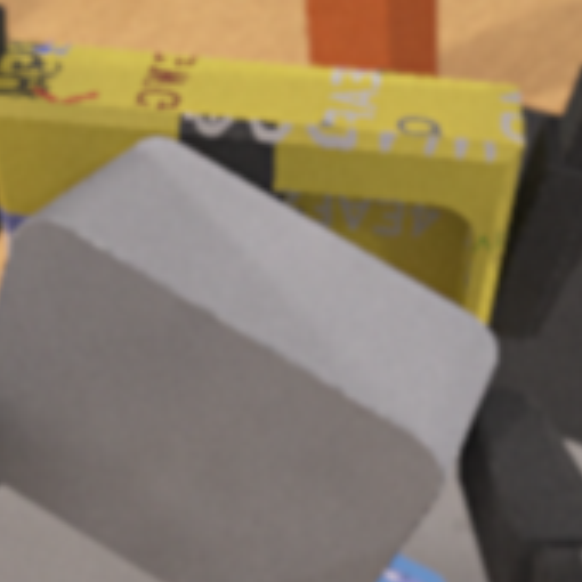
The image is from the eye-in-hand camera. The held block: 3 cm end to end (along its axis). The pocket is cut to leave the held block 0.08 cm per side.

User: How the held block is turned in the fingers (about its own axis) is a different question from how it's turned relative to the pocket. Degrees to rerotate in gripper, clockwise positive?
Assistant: -22°
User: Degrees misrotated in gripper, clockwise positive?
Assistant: +22°
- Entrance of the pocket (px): (279, 306)
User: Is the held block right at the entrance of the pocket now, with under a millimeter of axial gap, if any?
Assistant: No
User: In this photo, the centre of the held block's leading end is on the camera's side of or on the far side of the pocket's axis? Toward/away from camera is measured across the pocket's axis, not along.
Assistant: Camera's side
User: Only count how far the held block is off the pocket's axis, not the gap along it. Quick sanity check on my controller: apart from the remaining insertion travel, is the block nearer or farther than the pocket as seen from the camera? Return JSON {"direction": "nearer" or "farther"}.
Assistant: {"direction": "nearer"}
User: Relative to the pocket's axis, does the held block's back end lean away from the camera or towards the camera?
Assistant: Towards
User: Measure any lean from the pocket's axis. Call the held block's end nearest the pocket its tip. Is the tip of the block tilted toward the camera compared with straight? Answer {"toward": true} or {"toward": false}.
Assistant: {"toward": false}
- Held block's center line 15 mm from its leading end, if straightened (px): (252, 418)
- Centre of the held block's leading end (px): (267, 345)
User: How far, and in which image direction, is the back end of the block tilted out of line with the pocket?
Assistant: 16° to the left
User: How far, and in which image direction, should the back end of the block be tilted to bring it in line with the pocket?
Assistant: 16° to the right
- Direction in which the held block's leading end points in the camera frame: [0.34, -0.48, 0.81]
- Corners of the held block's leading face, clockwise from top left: (142, 119), (514, 338), (375, 541), (62, 352)
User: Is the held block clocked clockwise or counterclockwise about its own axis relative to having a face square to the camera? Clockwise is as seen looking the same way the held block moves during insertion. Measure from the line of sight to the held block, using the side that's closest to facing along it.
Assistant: Counterclockwise
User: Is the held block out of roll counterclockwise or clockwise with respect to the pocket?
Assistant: Clockwise
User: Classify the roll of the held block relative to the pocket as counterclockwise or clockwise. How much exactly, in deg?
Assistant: 19 degrees clockwise
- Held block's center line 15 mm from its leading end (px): (225, 397)
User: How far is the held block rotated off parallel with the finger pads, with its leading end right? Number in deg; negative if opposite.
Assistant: 21
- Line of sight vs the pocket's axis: 42 degrees
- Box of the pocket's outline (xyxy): [84, 171, 482, 420]
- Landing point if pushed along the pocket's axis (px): (282, 268)
